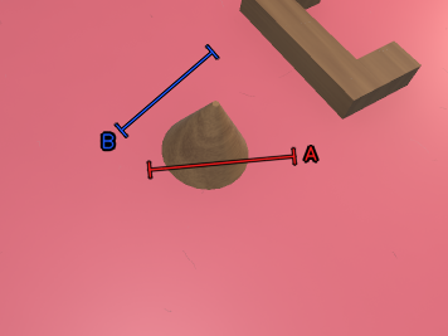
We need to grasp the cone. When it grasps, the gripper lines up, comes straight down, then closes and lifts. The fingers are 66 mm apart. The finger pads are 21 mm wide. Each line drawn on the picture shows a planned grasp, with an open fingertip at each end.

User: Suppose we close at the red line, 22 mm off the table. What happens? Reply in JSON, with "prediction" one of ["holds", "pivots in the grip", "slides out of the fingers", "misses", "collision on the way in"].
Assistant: {"prediction": "slides out of the fingers"}
